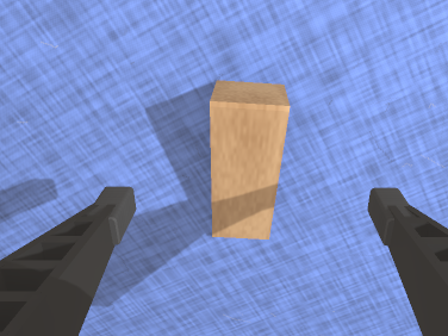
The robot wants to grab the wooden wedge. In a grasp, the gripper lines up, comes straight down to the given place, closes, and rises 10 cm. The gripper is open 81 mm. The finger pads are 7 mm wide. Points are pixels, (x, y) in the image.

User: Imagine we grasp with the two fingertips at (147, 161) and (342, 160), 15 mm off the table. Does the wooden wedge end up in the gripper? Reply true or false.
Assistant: true
